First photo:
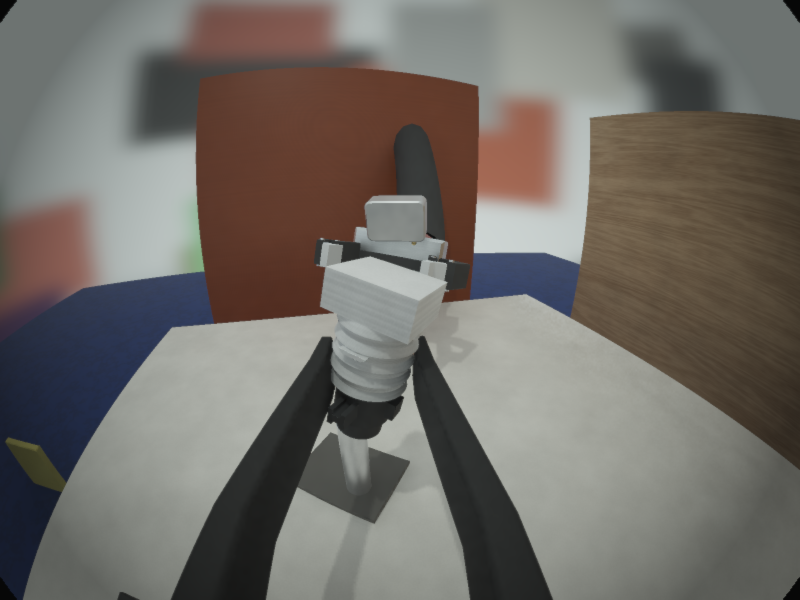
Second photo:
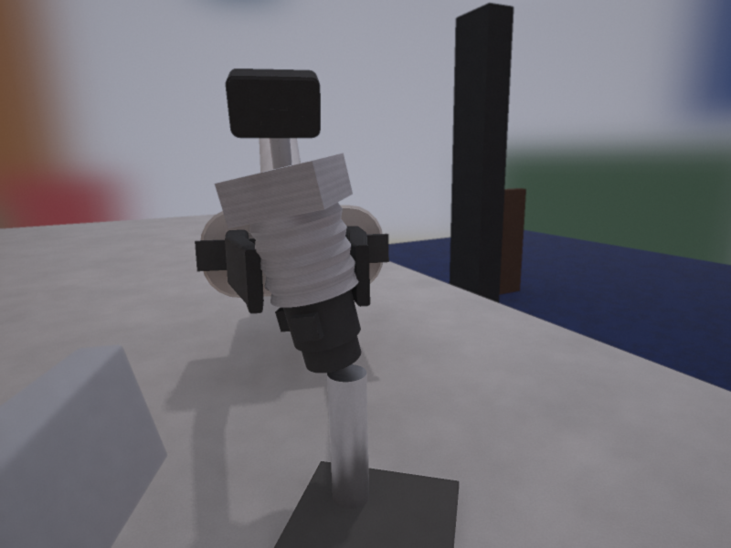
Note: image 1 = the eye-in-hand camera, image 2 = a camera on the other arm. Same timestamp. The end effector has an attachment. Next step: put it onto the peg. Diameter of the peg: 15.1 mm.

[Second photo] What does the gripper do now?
Swing the attachment's tail end 11.7 degrees to the right, pivoting on its bottom. Shift the attachment 5 mm to the right and 3 mm nearer to the camera. Then slide it straight on.
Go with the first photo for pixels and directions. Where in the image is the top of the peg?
[351, 423]
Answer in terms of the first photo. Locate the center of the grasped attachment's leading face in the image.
[358, 423]
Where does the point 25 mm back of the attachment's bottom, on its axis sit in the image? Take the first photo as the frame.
[367, 382]
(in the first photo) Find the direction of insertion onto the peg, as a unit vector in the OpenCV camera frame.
[-0.01, 0.94, 0.34]
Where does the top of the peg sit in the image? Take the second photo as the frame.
[346, 372]
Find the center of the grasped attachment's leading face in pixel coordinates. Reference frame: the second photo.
[333, 359]
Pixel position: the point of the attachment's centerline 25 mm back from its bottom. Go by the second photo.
[317, 299]
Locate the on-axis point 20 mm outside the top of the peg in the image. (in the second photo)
[345, 323]
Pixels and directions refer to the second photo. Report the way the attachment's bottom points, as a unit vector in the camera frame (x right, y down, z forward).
[0.22, 0.94, 0.26]
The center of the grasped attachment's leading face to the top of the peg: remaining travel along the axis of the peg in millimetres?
4 mm
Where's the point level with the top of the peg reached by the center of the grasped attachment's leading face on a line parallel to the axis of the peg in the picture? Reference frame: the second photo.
[334, 369]
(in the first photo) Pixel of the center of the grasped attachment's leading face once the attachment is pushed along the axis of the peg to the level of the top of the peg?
[359, 429]
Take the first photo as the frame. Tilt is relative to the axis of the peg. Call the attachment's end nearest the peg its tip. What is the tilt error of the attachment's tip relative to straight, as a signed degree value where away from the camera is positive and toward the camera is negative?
+2.7°
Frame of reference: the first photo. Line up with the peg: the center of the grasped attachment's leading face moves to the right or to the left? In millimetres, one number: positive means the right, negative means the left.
-4
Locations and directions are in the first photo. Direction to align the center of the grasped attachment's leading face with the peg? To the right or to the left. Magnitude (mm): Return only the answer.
left, 4 mm
